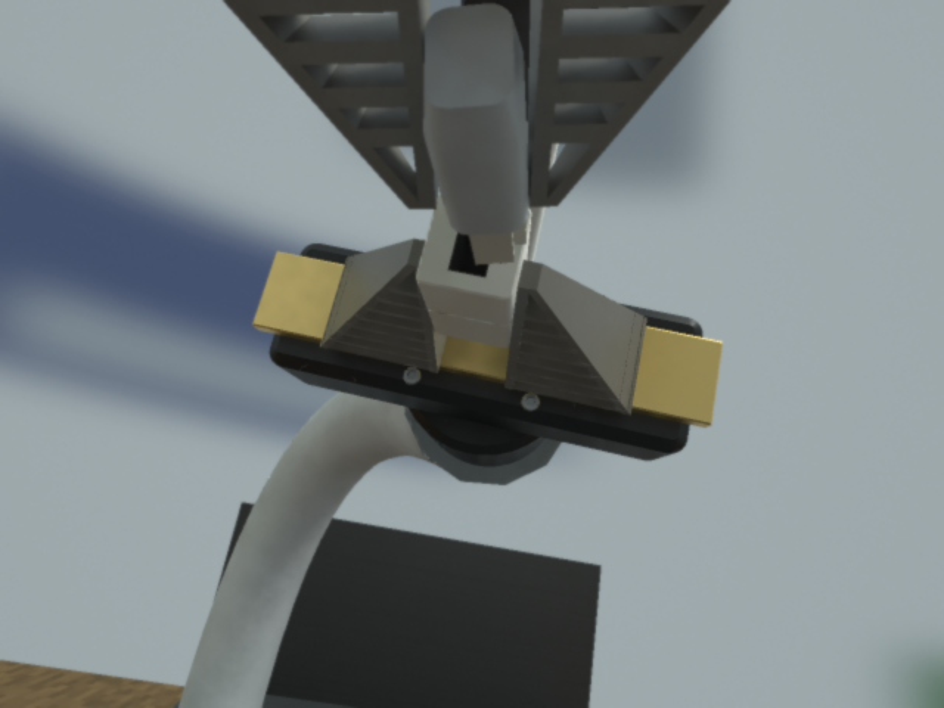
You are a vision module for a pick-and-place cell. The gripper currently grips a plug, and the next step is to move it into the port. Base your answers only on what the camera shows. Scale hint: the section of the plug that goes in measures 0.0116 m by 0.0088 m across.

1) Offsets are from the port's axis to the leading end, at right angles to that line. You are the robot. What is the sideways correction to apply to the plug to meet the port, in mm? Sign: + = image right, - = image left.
-4 mm
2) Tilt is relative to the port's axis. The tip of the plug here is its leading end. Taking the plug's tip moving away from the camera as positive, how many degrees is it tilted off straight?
-3°
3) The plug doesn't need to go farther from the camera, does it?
Yes, it does.
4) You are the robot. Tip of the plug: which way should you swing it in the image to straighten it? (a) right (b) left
b
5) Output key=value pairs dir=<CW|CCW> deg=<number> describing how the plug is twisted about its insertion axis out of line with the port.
dir=CCW deg=14
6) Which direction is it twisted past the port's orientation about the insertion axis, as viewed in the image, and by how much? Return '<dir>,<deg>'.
counterclockwise,14
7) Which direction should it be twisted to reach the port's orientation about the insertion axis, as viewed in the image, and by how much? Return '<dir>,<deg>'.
clockwise,14
